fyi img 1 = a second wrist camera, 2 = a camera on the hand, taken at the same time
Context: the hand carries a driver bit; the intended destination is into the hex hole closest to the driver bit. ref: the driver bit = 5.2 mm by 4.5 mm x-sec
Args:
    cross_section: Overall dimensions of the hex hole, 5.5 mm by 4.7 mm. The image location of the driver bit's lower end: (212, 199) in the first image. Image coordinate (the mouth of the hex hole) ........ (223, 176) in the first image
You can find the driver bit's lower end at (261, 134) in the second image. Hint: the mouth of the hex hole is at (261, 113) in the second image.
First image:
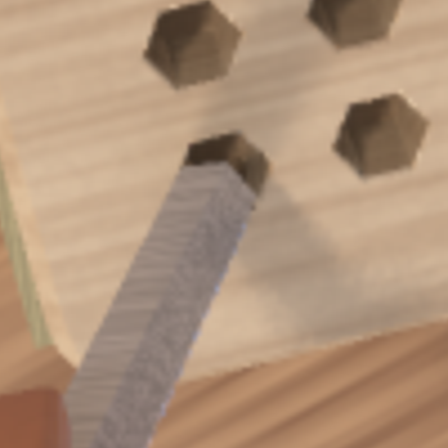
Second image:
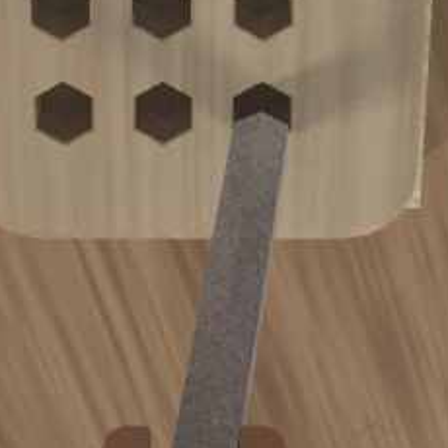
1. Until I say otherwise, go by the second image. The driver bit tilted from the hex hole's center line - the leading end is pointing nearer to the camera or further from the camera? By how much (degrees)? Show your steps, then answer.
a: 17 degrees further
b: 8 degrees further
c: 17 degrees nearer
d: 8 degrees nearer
If it were straight, the driver bit would be seen about 21° from end-on
It's seen about 38° from end-on
Its rear end leans 38 - 21 = 17° further from the camera, so its leading end points nearer to the camera
Answer: c
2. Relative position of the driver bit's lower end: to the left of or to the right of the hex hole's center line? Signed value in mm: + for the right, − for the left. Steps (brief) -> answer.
Leading end at (261, 134), hex hole at (261, 113)
Gap along the axis ≈ 2.4 mm
Pushed straight in, it lands at (260, 123)
Its miss has a component of 1.9 px to the left
Scale that way ≈ 12.0 px/mm
Offset = 1.9 / 12.0 = 0.2 mm
Answer: -0.2
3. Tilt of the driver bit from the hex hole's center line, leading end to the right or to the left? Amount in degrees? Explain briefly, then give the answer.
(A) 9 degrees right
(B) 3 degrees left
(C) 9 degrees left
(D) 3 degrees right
Leading end at (261, 134)
30 mm back along its center line: (216, 393)
If it were straight, that would be at (275, 293)
The difference has a component of 68.1 px to the left
At about 14.27 px/mm, that's 68.1 / 14.27 = 4.8 mm
Its rear end leans asin(4.8 / 30) = 9° that way, so its leading end points to the right
Answer: A
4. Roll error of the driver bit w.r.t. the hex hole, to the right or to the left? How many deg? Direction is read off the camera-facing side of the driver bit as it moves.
0 degrees
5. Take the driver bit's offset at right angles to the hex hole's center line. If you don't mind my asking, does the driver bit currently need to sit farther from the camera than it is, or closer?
closer
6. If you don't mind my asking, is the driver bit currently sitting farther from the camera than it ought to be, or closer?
farther
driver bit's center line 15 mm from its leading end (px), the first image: (155, 319)
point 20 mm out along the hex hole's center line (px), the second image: (270, 209)
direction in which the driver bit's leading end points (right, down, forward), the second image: [0.13, -0.71, 0.69]
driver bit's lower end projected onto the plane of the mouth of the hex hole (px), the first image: (207, 178)
